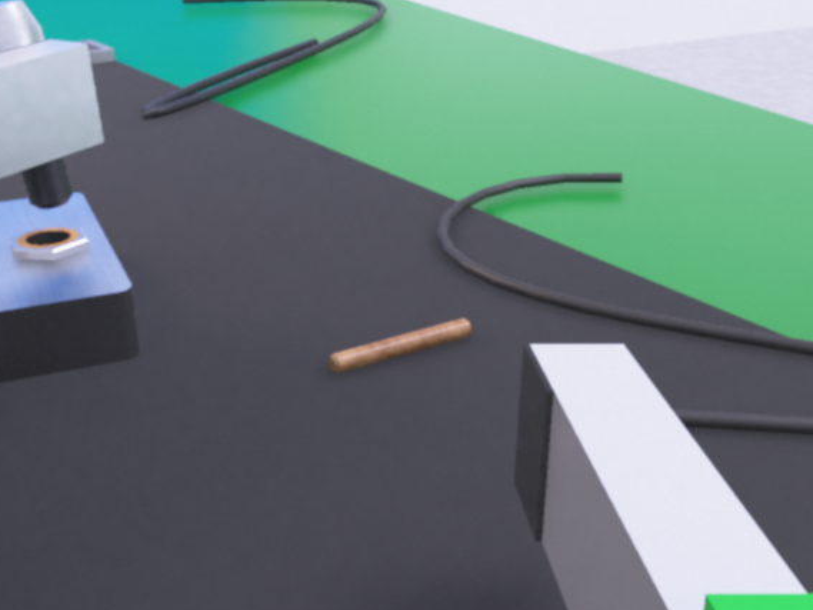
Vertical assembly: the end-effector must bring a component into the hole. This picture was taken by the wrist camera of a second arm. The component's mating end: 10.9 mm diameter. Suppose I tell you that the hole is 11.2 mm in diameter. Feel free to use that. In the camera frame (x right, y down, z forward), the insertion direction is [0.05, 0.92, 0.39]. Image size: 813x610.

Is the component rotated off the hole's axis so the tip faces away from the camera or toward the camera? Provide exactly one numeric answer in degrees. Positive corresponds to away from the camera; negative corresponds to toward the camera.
-2
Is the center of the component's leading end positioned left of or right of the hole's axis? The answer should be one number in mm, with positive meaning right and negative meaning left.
2.3
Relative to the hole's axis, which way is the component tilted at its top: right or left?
Left
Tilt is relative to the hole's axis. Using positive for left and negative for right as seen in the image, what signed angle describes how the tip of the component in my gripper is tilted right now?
-7°
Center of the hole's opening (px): (48, 237)
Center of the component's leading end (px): (53, 204)
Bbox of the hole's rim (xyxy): [25, 230, 71, 245]
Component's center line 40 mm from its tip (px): (9, 42)
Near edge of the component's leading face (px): (53, 208)
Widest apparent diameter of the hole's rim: 46 px
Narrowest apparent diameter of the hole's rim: 14 px
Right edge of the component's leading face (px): (68, 200)
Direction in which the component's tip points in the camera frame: [0.17, 0.91, 0.38]
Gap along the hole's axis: 7.9 mm
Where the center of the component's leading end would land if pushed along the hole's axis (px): (57, 234)
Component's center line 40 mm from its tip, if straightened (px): (29, 40)
